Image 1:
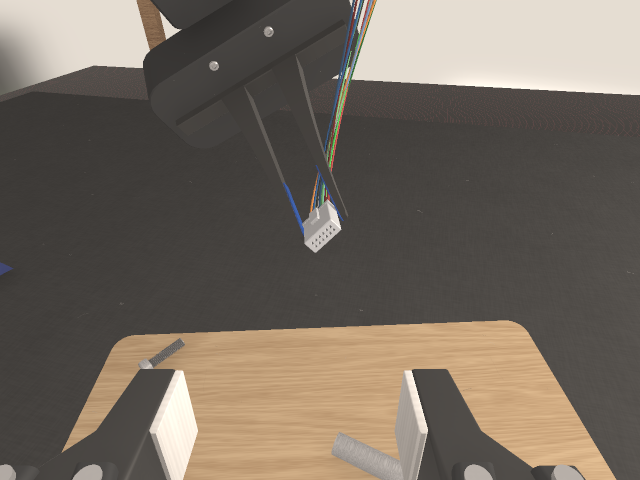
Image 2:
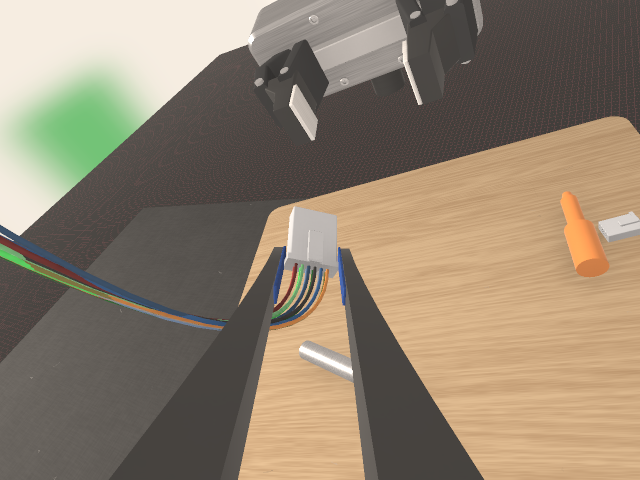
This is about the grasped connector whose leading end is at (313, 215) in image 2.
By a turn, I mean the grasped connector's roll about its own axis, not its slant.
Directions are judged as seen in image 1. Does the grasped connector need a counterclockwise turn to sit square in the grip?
No
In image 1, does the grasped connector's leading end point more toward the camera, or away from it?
Toward
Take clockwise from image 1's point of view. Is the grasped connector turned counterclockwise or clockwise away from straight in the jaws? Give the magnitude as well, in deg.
Counterclockwise, 17°
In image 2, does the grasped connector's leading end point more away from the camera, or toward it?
Away
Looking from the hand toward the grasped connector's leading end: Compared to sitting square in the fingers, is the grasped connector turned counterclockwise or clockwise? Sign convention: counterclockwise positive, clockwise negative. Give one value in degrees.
-17
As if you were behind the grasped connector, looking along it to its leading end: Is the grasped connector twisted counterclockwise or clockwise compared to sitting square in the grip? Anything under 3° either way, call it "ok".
Clockwise
